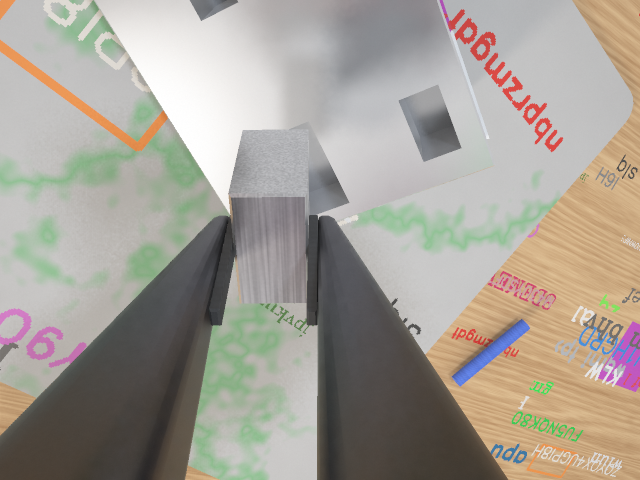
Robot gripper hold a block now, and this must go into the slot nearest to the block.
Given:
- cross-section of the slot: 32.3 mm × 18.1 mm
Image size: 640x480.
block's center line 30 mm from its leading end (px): [272, 243]
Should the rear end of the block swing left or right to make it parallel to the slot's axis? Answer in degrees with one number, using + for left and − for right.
5
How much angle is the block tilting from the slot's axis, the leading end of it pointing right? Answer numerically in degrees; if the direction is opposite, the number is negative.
-5
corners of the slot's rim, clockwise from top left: [258, 141], [308, 121], [349, 202], [302, 219]
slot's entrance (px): [305, 173]
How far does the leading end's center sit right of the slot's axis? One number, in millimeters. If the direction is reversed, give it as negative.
-7.4
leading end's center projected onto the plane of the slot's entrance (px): [292, 134]
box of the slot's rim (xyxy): [258, 121, 349, 219]
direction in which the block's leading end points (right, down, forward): [-0.01, -0.57, 0.82]
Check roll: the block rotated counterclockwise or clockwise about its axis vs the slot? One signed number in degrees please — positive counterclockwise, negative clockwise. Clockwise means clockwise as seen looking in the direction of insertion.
-25
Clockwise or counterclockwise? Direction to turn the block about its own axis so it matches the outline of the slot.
counterclockwise
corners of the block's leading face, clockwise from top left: [245, 131], [306, 130], [307, 226], [252, 226]
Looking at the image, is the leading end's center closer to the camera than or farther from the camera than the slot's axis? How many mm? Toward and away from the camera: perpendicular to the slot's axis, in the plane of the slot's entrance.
closer, 12.4 mm
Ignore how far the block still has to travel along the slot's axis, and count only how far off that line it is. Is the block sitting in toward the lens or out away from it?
in
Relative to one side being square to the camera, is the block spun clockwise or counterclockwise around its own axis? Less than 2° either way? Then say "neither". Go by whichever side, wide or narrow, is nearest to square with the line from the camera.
counterclockwise
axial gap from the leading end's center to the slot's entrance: 31.5 mm
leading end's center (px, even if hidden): [278, 181]
